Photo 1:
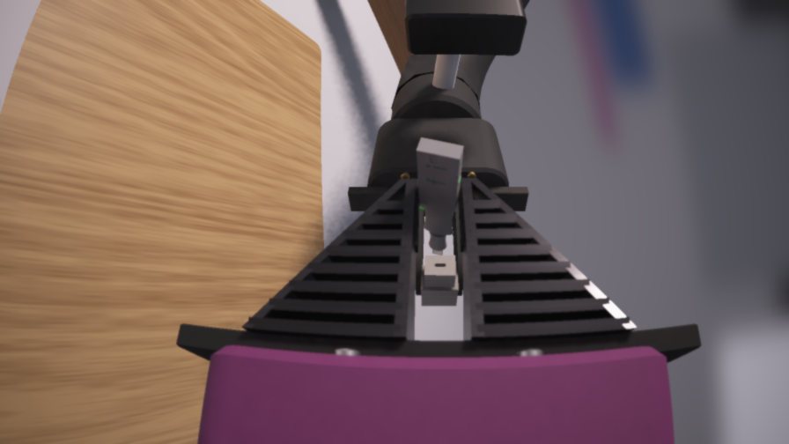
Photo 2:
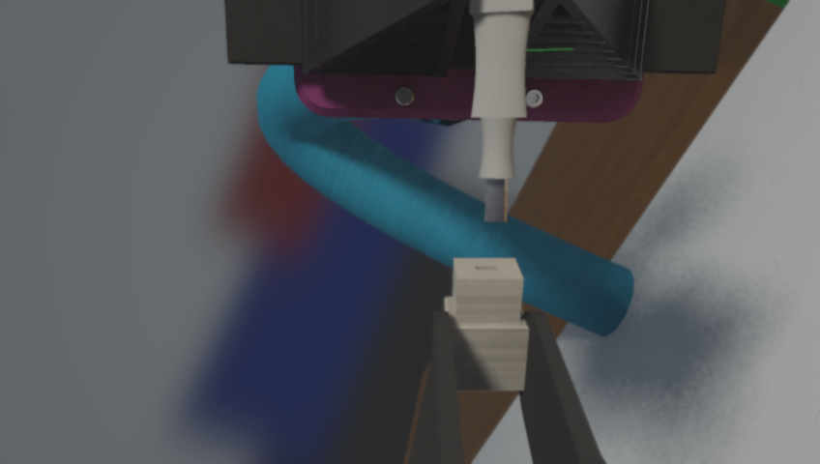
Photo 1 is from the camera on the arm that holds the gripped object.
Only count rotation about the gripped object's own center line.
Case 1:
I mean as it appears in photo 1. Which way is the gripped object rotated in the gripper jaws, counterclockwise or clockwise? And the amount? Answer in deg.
clockwise, 15 degrees
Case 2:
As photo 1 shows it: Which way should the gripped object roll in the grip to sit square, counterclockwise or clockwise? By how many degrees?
counterclockwise, 15 degrees
